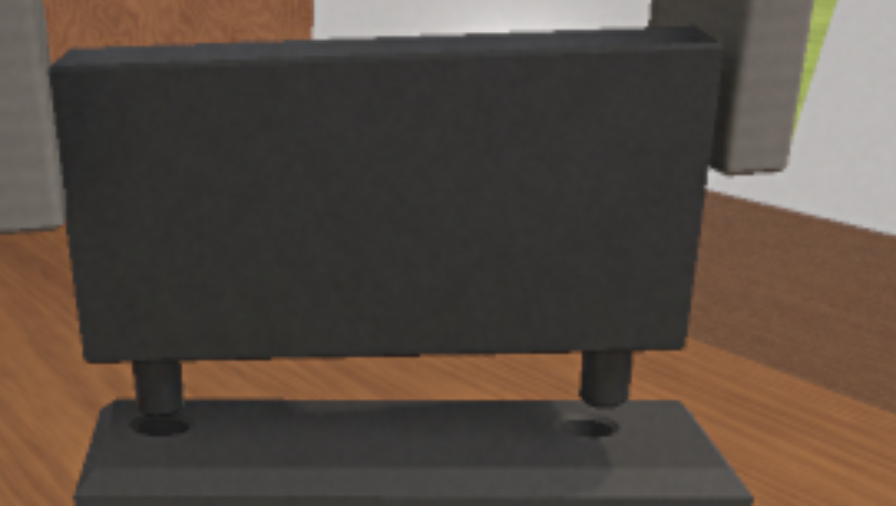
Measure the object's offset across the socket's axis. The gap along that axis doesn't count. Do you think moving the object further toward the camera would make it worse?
Yes
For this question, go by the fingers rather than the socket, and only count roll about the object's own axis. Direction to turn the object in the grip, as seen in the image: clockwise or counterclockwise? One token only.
counterclockwise
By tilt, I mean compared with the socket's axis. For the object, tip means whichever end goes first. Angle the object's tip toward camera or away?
toward
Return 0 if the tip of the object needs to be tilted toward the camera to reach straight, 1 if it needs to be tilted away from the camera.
0
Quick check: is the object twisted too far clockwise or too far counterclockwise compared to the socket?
clockwise
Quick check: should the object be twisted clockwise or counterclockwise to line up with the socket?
counterclockwise
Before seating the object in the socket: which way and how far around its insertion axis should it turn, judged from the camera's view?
counterclockwise 3°
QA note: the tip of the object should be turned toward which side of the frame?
Left
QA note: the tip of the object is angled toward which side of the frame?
Right
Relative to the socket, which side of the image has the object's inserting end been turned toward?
Right
